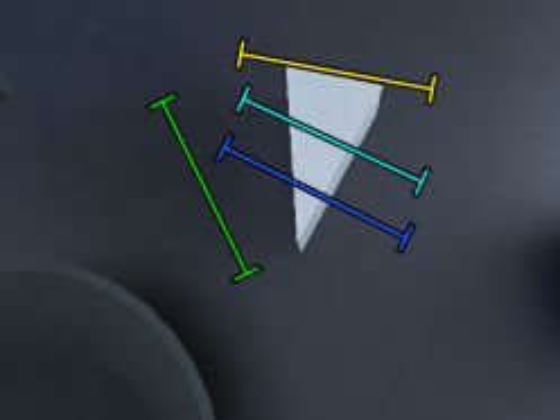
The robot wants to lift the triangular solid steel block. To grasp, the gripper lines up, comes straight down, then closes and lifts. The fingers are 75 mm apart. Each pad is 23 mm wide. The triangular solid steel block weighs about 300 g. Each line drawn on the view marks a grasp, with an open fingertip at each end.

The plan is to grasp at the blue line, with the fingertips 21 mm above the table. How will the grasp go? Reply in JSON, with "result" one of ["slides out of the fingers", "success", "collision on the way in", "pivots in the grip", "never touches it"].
{"result": "success"}
